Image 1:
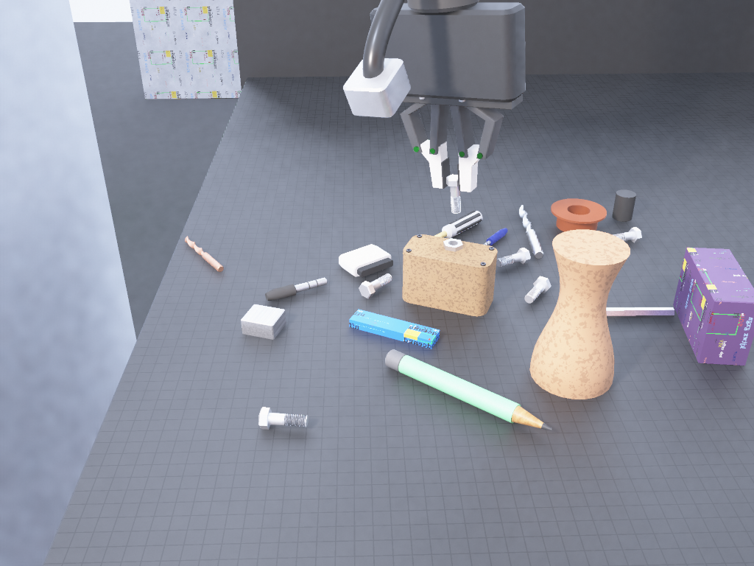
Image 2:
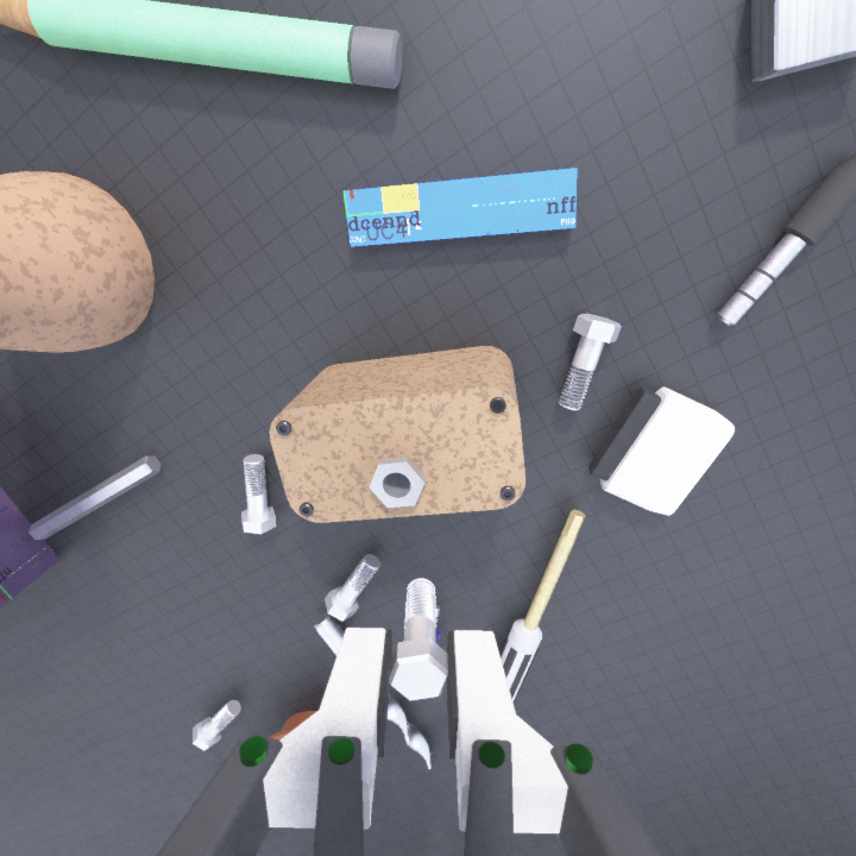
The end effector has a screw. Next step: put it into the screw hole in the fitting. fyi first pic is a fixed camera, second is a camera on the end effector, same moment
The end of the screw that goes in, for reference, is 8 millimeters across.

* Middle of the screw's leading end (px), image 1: [456, 211]
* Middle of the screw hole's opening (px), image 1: [453, 242]
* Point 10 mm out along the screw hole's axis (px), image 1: [453, 231]
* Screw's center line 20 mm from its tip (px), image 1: [455, 189]
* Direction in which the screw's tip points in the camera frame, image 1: [0.10, 0.87, 0.48]
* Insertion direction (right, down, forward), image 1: [0.00, 0.86, 0.51]
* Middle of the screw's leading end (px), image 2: [421, 589]
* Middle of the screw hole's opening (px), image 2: [396, 485]
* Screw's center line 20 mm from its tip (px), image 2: [419, 643]
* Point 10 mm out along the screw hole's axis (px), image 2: [390, 503]
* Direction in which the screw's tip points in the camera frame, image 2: [0.00, -0.37, 0.93]
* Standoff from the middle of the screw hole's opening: 16 mm
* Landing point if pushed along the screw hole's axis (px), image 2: [427, 554]
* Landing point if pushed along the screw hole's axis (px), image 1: [455, 229]
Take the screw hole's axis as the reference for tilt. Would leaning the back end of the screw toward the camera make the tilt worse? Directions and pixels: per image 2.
Yes
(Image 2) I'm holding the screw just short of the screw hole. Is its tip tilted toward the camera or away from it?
Away from the camera.
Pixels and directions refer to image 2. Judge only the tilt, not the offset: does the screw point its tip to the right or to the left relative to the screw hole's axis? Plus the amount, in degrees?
5° left
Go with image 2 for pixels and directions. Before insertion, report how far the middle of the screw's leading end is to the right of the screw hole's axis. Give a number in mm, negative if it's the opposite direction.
+14
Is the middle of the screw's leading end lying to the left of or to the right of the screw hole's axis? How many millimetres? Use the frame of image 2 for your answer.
14 mm right
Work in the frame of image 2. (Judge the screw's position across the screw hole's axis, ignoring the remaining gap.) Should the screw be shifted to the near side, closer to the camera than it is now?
Yes
